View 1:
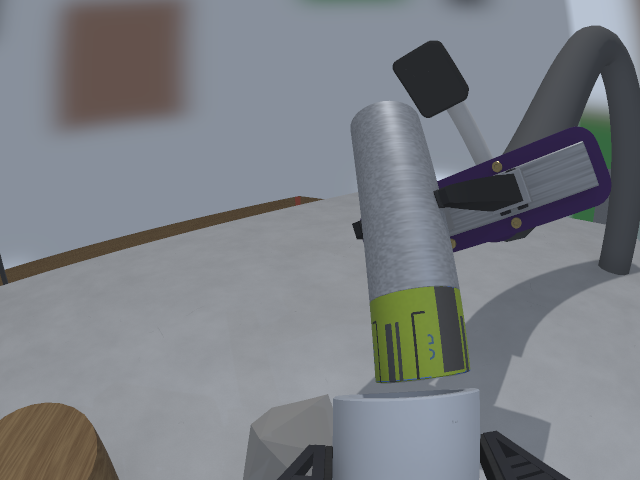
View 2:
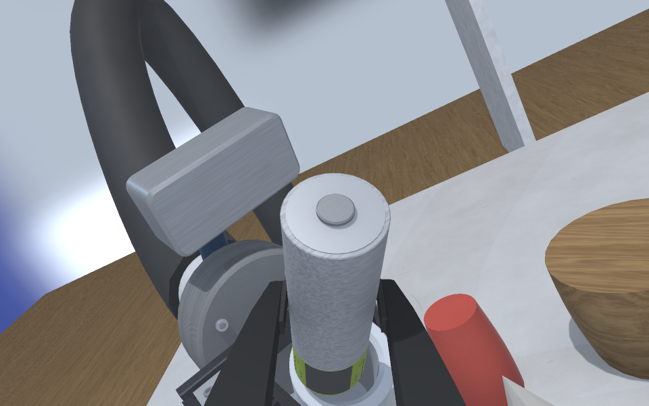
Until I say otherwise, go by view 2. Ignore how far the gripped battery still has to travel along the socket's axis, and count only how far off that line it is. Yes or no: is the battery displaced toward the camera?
Yes
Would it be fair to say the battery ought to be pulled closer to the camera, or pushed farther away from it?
pushed
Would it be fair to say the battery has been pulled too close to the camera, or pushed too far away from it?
pulled
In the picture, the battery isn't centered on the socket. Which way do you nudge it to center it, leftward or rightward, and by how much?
Rightward, 4 mm
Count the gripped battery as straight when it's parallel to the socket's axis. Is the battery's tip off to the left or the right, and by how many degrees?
The left, 2°
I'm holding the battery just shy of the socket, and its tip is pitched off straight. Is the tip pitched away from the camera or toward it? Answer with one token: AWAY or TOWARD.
TOWARD
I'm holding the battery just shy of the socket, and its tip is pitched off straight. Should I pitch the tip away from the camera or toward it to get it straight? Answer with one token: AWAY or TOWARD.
AWAY
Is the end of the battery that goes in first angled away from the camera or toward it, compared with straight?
toward
